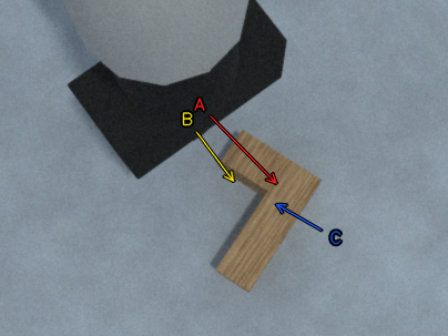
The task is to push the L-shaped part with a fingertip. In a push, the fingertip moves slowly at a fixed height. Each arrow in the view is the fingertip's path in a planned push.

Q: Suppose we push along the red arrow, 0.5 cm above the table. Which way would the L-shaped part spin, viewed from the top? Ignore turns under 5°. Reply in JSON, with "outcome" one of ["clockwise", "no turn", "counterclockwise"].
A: {"outcome": "clockwise"}
